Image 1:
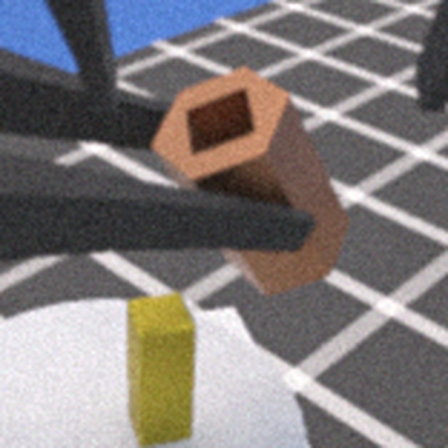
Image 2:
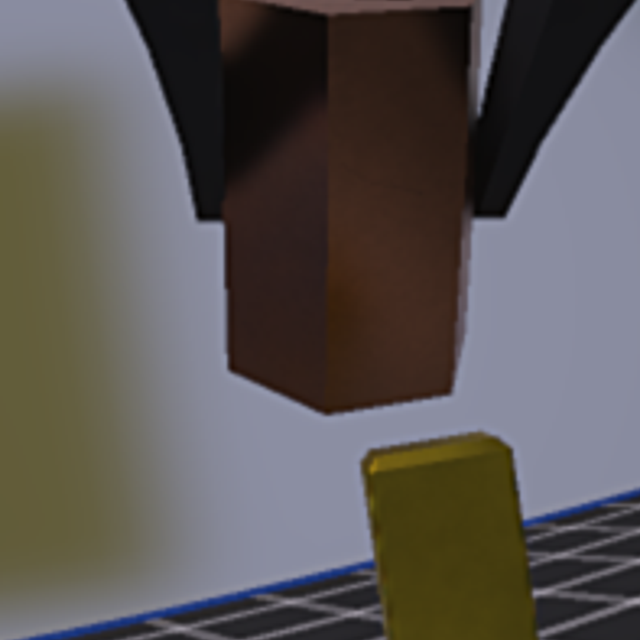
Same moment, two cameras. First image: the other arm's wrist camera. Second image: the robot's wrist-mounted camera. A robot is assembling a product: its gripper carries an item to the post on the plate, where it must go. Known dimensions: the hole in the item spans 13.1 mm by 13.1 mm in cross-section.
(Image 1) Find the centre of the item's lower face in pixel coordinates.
[289, 242]
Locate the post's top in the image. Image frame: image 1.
[161, 310]
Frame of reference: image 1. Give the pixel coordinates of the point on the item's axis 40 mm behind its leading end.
[222, 127]
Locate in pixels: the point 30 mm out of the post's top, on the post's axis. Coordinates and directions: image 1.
[163, 192]
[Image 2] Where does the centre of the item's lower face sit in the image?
[349, 354]
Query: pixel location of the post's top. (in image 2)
[430, 443]
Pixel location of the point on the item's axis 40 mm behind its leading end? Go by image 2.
[355, 1]
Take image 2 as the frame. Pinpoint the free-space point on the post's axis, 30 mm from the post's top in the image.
[376, 111]
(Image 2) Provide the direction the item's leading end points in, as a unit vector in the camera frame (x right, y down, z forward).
[0.02, 0.90, 0.43]
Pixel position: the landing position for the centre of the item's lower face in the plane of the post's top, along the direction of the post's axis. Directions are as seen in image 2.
[362, 434]
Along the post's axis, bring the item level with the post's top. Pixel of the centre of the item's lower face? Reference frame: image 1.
[285, 275]
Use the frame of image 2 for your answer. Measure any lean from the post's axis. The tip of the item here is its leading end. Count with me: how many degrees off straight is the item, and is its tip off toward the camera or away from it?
28 degrees, away from the camera.
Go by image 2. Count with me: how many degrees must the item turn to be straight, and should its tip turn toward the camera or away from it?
28 degrees, toward the camera.
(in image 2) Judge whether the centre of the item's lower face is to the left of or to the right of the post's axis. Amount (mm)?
left, 7 mm
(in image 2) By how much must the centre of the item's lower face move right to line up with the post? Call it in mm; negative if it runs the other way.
+7
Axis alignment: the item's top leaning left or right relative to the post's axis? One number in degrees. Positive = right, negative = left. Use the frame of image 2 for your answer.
+10
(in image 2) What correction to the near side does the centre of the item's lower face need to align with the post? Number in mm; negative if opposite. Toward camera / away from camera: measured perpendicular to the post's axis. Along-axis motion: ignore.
+30
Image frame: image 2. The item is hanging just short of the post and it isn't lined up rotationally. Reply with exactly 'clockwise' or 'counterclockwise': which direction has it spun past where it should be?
clockwise
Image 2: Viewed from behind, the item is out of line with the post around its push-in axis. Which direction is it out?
Clockwise
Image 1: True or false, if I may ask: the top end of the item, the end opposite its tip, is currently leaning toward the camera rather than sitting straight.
True
